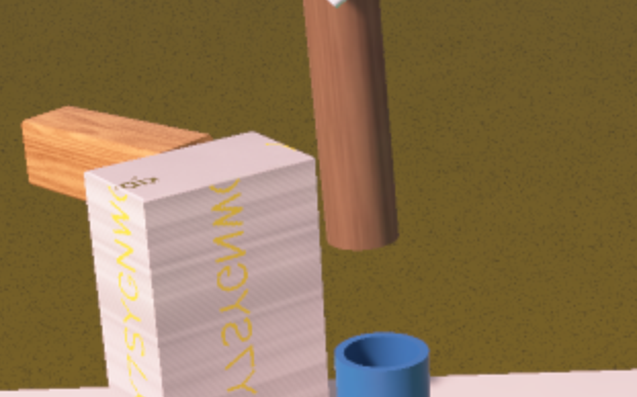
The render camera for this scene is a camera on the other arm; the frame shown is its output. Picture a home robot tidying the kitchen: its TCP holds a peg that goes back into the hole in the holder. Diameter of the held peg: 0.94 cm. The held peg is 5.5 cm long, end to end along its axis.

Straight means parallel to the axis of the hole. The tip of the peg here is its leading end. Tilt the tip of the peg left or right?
Left
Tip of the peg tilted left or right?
Right
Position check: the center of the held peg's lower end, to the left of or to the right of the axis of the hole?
Left
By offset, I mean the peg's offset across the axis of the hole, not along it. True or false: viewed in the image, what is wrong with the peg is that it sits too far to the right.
False
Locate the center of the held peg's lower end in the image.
(363, 237)
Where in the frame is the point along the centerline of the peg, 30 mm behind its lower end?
(342, 8)
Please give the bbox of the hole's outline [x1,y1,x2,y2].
[343, 336, 419, 367]
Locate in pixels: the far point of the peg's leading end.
(362, 225)
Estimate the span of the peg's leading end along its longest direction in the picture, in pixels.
72 px
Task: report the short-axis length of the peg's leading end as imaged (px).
24 px
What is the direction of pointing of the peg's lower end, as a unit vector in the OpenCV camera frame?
[0.02, 0.88, 0.48]
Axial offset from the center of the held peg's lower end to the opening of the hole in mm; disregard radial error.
16 mm
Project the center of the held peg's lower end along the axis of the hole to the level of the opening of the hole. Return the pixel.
(368, 351)
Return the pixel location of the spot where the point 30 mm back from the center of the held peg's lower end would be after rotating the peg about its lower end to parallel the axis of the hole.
(352, 9)
